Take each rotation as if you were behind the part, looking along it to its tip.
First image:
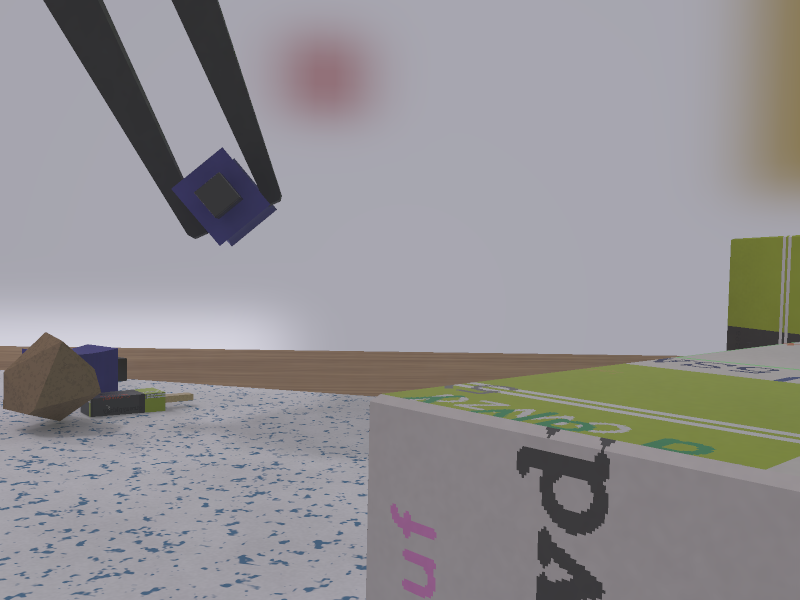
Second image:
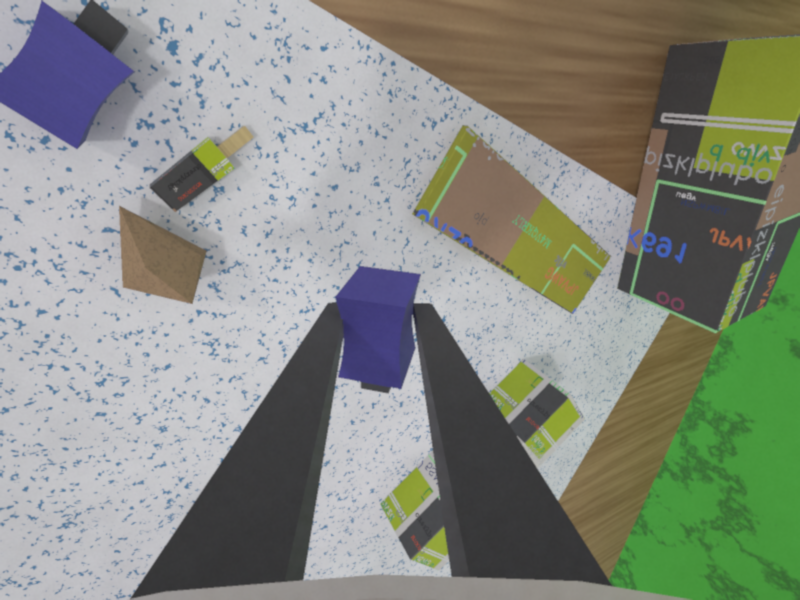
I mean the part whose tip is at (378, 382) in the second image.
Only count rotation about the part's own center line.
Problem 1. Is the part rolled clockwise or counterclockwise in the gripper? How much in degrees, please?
15 degrees clockwise

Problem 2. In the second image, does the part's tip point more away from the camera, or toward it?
Away

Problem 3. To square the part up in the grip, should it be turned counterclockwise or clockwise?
Counterclockwise
